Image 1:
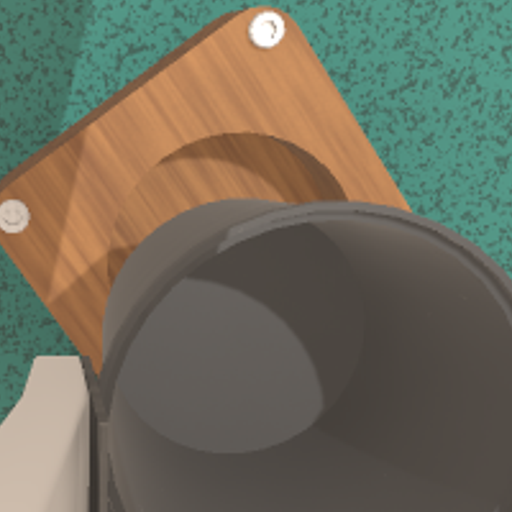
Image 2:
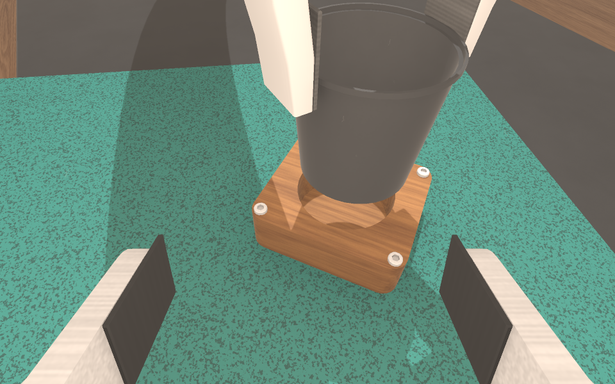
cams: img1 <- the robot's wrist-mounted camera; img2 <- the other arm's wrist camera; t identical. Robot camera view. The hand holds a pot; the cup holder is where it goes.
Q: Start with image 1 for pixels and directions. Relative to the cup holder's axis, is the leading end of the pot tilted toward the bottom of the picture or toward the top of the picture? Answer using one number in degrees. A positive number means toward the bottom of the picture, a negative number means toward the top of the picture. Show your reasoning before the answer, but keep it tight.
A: Leading end at [235, 332]
50 mm back along its center line: [306, 417]
If it were straight, that would be at [306, 417]
The difference has a component of 0.2 px toward the top of the picture
At about 6.82 px/mm, that's 0.2 / 6.82 = 0.0 mm
Its back end leans asin(0.0 / 50) = 0° that way
Final answer: 0
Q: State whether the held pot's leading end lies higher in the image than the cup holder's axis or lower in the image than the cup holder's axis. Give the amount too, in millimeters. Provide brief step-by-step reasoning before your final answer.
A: Leading end at [235, 332], cup holder at [233, 261]
Gap along the axis ≈ 29.3 mm
Pushed straight in, it lands at [206, 298]
Its miss has a component of 37.7 px toward the bottom of the picture
Scale that way ≈ 4.76 px/mm
Offset = 37.7 / 4.76 = 7.9 mm
Final answer: Lower, 7.9 mm
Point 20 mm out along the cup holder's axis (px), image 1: [254, 279]
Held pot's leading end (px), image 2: [354, 162]
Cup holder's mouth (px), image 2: [346, 189]
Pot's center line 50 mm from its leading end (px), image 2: [371, 60]
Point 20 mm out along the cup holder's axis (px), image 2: [350, 162]
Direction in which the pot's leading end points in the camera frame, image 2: [-0.03, 0.65, 0.76]
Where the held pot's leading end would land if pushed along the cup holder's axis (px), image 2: [346, 202]
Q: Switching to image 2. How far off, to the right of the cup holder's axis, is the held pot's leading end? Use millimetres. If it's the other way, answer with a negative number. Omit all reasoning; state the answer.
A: 1.5
